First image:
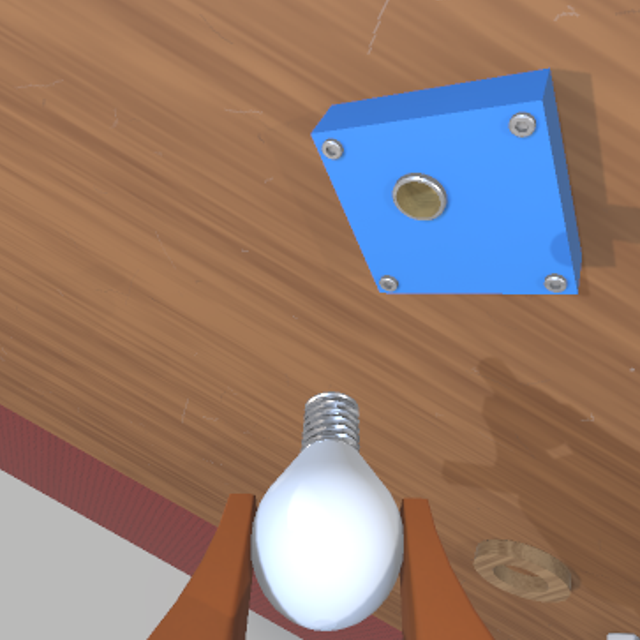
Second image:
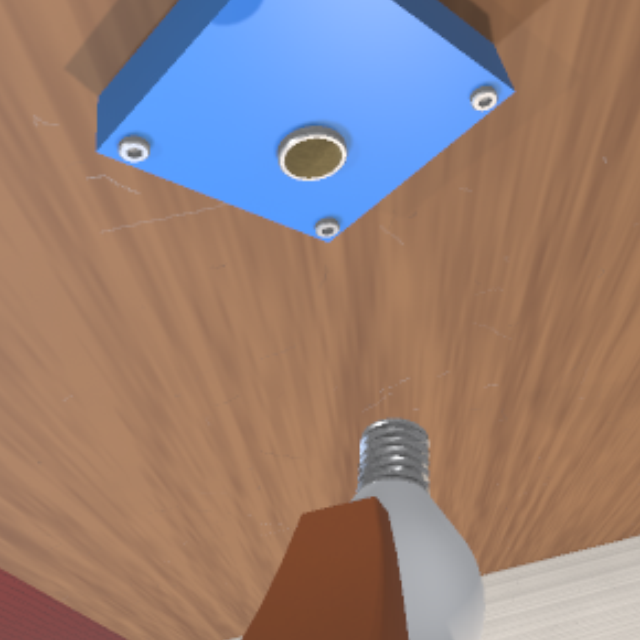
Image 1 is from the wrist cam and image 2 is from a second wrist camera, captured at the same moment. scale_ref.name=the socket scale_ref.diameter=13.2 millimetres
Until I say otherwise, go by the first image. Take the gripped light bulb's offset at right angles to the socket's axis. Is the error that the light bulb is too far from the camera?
Yes
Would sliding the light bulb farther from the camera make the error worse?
Yes
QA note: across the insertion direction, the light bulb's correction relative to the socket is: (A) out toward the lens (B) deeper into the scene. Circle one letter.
A
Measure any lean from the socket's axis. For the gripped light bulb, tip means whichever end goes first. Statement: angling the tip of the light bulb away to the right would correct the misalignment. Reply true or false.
true
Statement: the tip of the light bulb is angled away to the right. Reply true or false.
false
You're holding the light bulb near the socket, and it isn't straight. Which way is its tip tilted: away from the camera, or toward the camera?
away
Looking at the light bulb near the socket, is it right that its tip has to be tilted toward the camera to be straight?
Yes
